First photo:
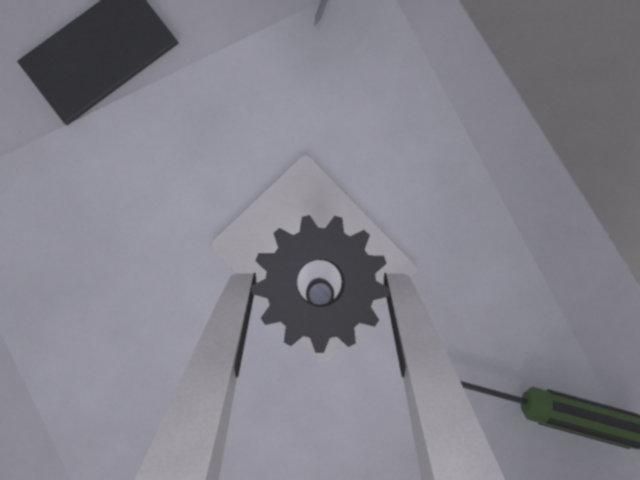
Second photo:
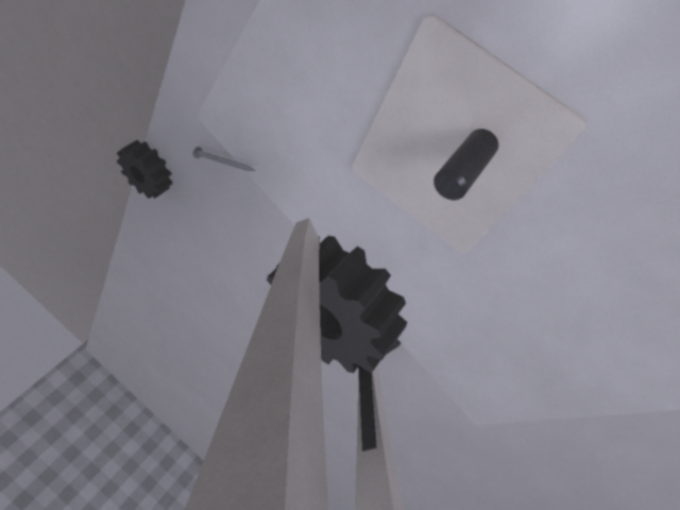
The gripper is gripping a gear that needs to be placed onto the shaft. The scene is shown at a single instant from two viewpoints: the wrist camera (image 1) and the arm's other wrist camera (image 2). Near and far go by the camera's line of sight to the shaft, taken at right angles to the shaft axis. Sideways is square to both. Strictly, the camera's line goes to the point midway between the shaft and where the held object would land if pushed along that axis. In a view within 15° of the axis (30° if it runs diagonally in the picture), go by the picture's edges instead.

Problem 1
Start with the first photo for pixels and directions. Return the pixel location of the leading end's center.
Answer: (319, 282)

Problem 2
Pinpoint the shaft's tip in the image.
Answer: (320, 294)

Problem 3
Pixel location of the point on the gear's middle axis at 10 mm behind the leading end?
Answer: (320, 282)

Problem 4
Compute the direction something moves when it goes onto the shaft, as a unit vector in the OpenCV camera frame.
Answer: [-0.02, 0.05, 1.00]

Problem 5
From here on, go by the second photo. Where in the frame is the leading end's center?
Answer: (347, 291)

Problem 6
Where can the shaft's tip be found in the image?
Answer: (448, 187)

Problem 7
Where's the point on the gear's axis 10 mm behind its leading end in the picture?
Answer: (329, 311)

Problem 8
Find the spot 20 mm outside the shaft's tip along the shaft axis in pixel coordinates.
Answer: (425, 216)

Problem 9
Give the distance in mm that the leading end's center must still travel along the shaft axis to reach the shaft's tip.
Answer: 61.7 mm

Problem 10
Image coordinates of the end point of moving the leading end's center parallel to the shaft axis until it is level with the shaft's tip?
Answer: (430, 191)

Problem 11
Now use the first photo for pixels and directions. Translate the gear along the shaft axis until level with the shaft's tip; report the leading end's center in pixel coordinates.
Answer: (317, 277)

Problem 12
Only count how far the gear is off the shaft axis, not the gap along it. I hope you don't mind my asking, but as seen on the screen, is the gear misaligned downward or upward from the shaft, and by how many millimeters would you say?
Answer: Upward, 7.9 mm

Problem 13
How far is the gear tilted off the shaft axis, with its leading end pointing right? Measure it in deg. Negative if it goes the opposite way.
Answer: -1

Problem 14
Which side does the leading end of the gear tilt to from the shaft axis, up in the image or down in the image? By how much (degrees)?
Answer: down, 1°
